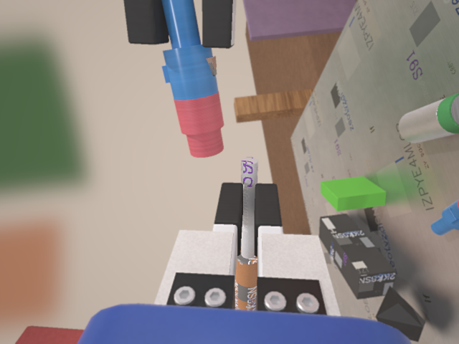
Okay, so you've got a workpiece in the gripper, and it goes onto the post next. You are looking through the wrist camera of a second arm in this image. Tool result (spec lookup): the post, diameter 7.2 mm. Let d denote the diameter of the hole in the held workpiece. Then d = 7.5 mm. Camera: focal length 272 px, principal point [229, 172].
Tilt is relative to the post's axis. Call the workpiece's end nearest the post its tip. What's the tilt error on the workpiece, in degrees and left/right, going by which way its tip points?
7° right

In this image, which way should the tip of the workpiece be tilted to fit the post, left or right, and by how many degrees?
Left, 7 degrees

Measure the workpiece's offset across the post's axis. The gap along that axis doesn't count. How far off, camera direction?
2 mm too far from the camera.

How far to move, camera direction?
2 mm toward the camera.

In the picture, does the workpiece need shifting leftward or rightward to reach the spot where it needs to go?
It needs shifting rightward.
